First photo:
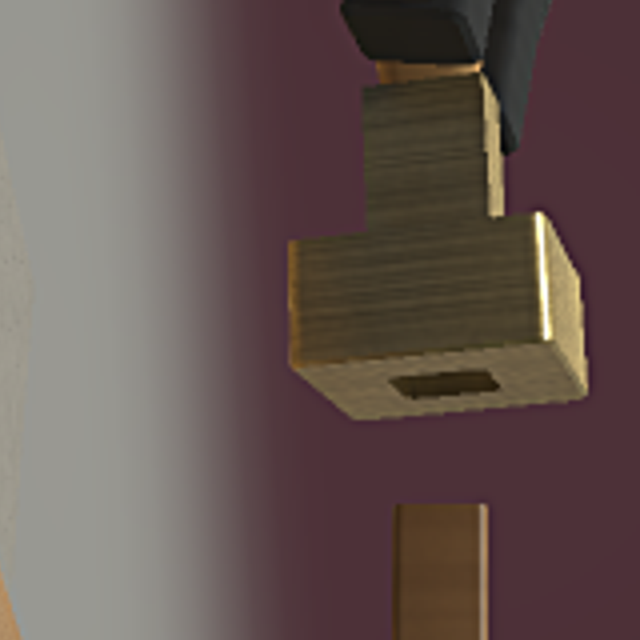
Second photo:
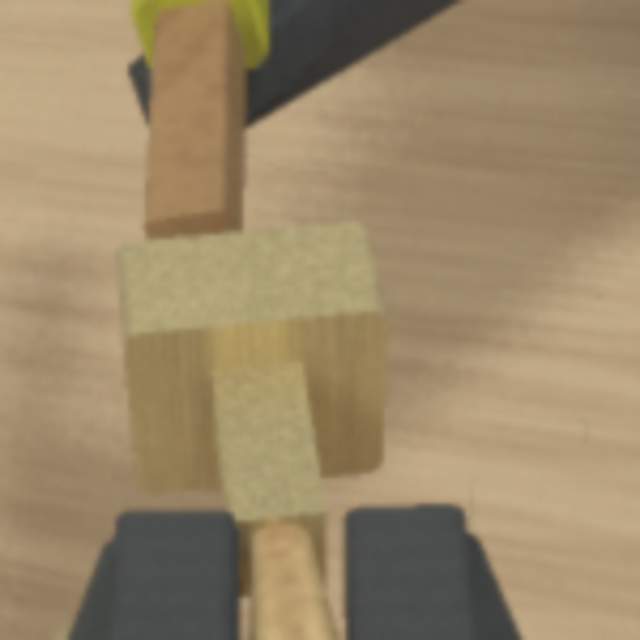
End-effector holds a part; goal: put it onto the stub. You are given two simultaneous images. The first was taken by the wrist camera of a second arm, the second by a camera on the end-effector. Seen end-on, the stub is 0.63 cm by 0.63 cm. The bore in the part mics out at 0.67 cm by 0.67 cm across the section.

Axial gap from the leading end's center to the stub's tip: 8 mm
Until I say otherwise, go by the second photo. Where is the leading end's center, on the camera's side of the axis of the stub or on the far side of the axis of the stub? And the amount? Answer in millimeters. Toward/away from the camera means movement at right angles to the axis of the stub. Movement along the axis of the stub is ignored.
Camera's side, 1 mm
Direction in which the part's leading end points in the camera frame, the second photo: [-0.12, -0.62, 0.78]
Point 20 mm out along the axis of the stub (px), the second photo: (189, 456)
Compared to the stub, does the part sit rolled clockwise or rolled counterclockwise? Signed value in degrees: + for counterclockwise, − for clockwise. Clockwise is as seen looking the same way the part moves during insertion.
-12.0
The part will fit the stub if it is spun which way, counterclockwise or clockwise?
counterclockwise
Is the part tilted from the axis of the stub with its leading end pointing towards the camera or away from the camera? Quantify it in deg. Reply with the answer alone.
Towards, 1.5°
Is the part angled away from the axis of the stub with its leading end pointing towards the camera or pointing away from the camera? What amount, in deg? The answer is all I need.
Towards, 1.5°
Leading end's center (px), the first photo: (445, 384)
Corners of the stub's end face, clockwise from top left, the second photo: (141, 222), (225, 208), (246, 268), (163, 282)
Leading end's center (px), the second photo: (245, 314)
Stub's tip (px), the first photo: (439, 516)
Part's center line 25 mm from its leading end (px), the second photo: (287, 609)
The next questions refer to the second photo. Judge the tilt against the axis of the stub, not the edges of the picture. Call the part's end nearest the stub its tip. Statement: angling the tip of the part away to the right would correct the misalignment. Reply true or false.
true
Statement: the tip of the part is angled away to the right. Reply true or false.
false
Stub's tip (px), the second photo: (194, 246)
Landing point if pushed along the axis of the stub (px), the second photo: (245, 233)
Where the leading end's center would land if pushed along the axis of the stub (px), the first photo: (445, 501)
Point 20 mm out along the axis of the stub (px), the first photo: (439, 244)
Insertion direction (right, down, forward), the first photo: [0.00, 0.94, -0.34]
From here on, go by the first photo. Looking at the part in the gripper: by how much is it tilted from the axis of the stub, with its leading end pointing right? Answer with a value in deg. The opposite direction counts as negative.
2.9
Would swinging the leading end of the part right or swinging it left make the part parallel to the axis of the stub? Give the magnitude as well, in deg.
Left, 2.9°
